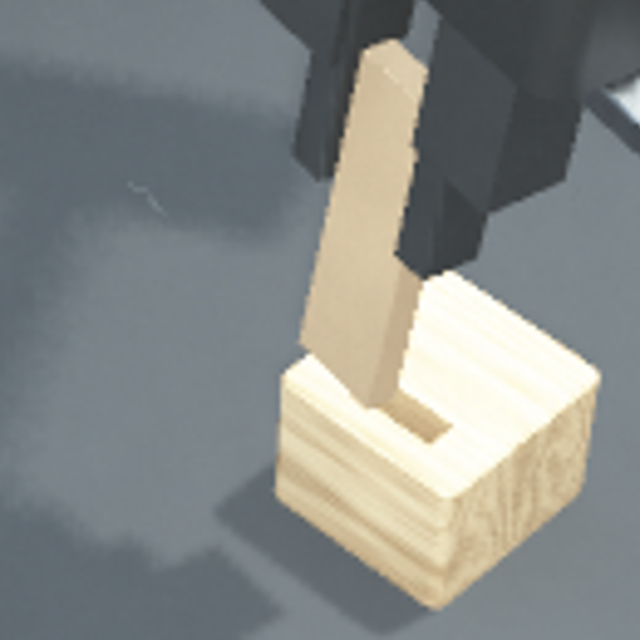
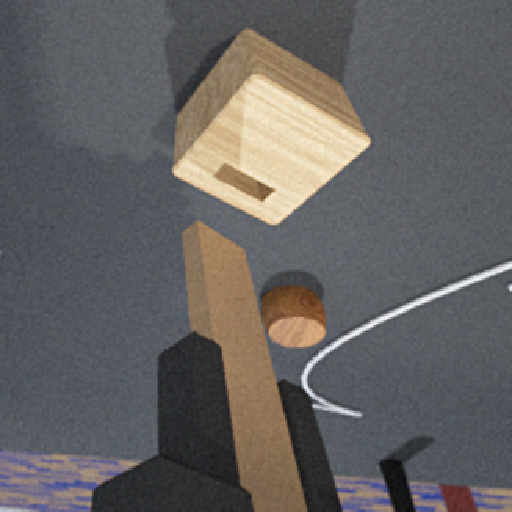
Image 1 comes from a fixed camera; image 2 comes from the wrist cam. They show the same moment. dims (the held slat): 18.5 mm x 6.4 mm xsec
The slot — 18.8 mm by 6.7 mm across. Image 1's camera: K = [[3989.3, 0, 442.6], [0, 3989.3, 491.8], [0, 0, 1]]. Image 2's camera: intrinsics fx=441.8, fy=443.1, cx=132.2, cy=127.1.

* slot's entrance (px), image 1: [401, 407]
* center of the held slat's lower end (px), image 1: [346, 370]
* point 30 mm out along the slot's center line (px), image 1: [414, 286]
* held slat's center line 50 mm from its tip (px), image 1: [397, 152]
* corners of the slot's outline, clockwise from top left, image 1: [348, 389], [374, 369], [455, 426], [429, 446]
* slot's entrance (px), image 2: [244, 183]
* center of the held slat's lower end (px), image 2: [213, 240]
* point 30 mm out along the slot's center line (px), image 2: [253, 264]
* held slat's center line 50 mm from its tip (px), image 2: [246, 434]
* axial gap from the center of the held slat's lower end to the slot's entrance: 15.8 mm
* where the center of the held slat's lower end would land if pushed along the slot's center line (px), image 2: [212, 201]
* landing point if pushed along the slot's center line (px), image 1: [341, 433]

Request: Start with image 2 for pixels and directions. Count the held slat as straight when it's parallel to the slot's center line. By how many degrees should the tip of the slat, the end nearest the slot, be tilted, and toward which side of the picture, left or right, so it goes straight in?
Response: 5.8° to the right

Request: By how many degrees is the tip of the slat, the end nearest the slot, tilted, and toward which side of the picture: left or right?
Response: 5.8° to the left

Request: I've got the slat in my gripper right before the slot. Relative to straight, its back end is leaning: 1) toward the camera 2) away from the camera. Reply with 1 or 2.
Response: 1

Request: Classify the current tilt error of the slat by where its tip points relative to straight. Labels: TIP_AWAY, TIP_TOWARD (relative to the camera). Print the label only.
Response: TIP_AWAY

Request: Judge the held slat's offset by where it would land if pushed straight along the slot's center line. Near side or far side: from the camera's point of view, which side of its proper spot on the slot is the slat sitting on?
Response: Far side

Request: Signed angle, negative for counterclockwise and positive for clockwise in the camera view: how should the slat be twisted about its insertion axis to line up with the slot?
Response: -9.2°

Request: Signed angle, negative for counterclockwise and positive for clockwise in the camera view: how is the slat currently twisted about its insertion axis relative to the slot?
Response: 9.2°

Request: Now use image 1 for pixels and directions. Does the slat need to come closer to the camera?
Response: No.

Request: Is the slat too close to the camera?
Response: Yes.
